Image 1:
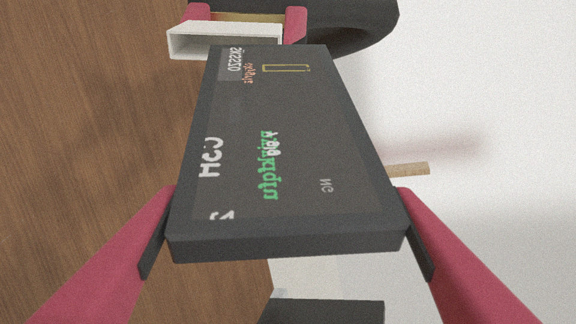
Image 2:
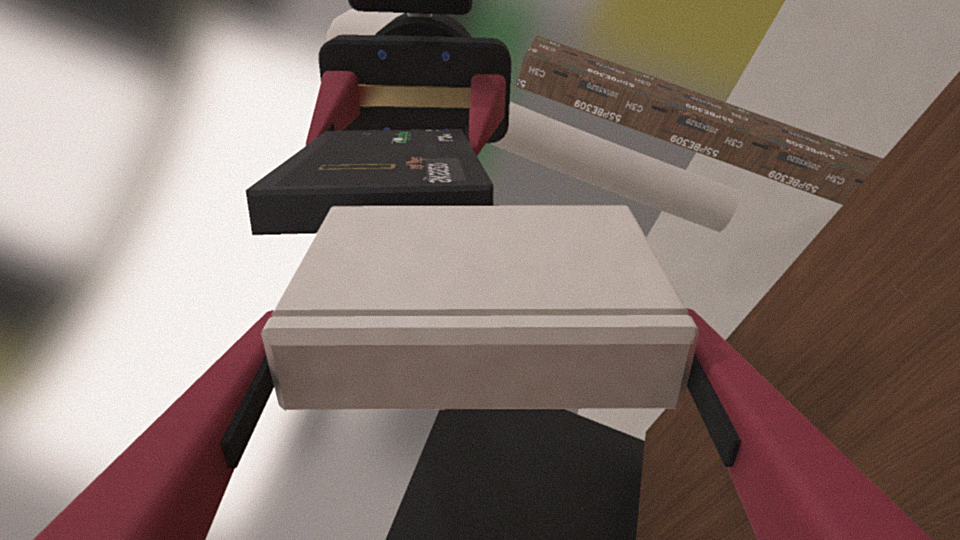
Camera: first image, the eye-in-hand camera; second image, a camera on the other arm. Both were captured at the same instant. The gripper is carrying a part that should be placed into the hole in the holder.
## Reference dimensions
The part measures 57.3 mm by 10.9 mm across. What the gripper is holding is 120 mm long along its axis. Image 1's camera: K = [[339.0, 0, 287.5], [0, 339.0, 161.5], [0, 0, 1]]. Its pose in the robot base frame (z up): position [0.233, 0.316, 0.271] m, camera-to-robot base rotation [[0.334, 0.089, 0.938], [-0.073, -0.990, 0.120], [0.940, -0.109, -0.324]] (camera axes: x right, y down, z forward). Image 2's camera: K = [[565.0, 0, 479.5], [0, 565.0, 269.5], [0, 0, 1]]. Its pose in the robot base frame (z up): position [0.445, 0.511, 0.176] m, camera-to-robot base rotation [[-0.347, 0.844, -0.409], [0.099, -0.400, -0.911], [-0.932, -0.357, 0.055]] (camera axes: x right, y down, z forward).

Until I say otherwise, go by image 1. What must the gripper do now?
Tilt the part's rear end 5.1 deg to the left and 9.7 deg toward the top of the picture, pivoting on its tip. Move the part 25.1 mm to the left and 0.8 mm toward the top of the picture. Then slide it straight in.
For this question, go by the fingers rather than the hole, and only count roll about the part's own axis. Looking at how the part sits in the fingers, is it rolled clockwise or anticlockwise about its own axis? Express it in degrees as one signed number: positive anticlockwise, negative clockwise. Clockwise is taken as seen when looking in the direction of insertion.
-1.4
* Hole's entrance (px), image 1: (224, 47)
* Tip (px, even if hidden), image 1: (268, 54)
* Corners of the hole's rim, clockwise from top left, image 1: (169, 33), (277, 37), (277, 60), (172, 56)
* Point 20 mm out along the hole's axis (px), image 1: (217, 55)
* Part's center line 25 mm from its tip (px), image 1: (271, 75)
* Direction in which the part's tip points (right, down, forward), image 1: [-0.09, -0.63, 0.77]
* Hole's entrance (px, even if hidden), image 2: (479, 238)
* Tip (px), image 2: (372, 211)
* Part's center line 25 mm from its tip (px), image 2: (380, 188)
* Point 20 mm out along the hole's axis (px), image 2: (479, 201)
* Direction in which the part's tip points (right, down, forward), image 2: [0.10, 0.35, -0.93]
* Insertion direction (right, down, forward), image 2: [0.00, 0.50, -0.87]
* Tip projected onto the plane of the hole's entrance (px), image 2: (362, 238)
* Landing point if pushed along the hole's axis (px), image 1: (270, 48)
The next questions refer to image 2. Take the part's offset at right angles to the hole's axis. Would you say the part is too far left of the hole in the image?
Yes
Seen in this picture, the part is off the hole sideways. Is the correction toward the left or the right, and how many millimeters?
Toward the right, 24.5 mm
